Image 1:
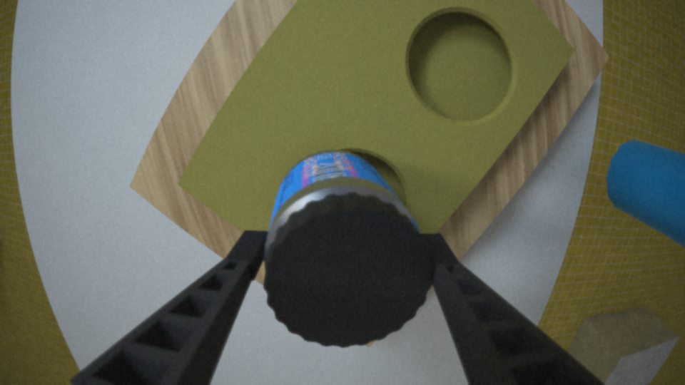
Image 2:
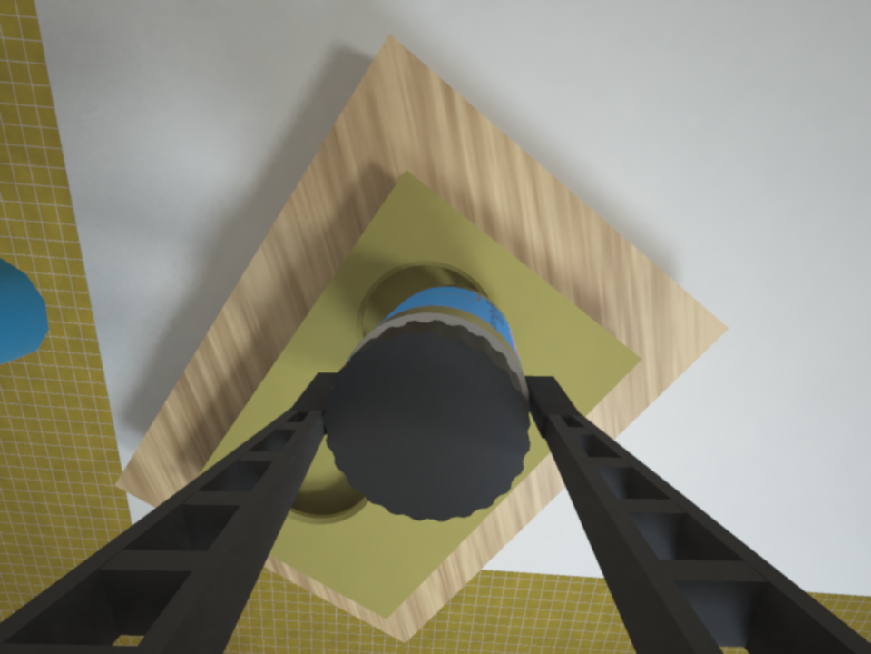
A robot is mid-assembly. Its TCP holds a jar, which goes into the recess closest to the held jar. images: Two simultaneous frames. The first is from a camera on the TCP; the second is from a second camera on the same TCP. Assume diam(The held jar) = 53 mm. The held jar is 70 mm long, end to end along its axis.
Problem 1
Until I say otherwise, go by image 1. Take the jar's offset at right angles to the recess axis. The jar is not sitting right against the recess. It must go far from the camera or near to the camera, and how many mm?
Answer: Far from the camera, by 4.4 mm.
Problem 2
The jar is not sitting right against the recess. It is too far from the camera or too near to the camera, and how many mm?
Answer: Too near to the camera, by 4.4 mm.
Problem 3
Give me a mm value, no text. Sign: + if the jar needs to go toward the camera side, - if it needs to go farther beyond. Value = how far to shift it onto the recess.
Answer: -4.4
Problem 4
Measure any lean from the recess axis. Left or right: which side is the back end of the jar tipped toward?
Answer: Right
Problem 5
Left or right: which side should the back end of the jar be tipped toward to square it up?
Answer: Left
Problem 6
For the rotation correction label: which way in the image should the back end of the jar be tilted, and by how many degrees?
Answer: Left, 6.6°
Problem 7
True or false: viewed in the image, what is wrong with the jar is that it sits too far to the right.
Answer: False
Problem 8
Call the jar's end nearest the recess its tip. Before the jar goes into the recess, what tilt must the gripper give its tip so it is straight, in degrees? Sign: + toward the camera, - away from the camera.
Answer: -2.2°
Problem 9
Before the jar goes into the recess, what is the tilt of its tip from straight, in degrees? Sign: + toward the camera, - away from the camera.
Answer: +2.2°
